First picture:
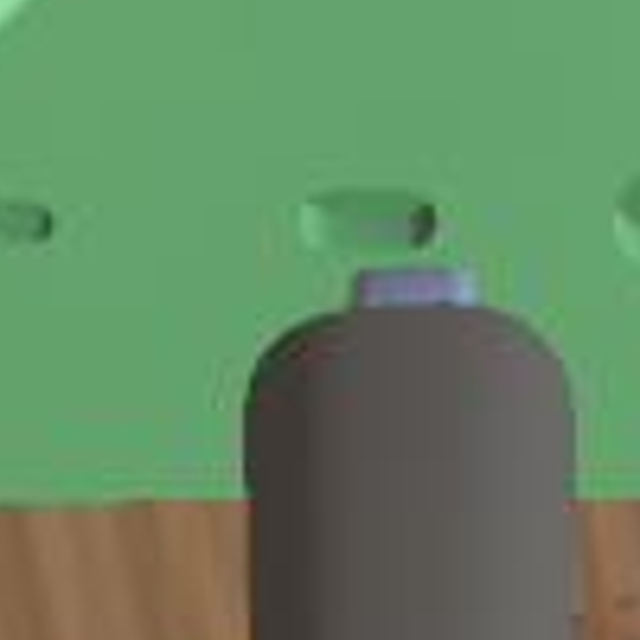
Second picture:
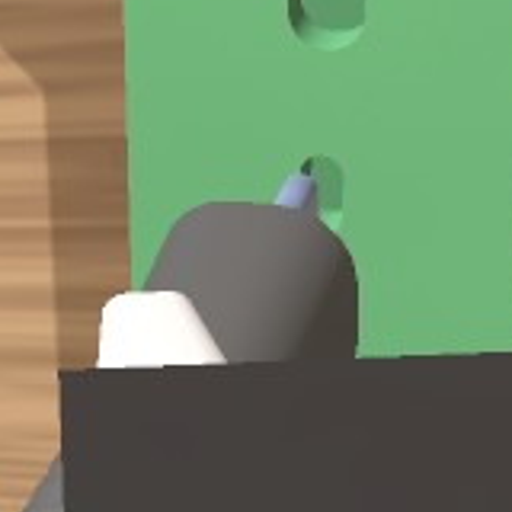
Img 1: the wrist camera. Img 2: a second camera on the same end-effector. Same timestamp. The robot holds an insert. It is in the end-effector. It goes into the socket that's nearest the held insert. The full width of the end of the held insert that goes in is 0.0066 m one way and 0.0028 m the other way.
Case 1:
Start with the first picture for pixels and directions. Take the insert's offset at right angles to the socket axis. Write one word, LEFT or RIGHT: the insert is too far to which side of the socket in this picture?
RIGHT
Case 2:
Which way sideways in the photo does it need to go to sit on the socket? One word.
left
